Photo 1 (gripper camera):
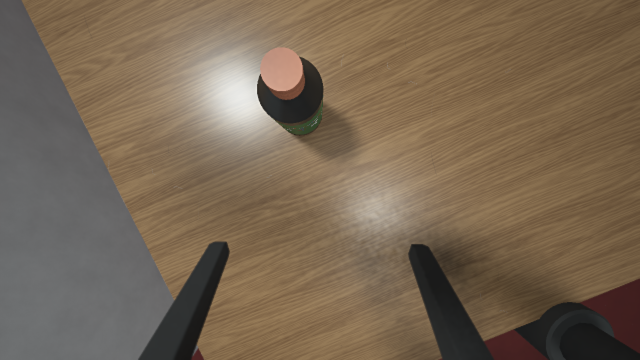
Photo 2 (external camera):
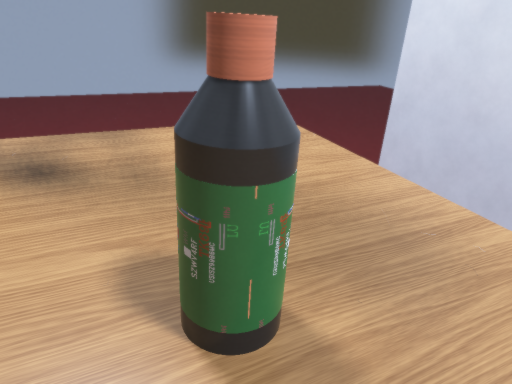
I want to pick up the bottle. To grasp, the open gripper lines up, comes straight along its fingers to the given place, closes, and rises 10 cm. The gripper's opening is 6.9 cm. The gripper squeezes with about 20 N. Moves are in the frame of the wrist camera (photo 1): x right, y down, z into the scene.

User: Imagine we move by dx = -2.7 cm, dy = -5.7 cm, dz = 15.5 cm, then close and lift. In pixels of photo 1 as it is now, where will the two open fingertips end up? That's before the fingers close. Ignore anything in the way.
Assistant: (258, 148) and (326, 149)

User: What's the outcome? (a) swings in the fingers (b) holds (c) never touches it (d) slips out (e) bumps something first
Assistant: c
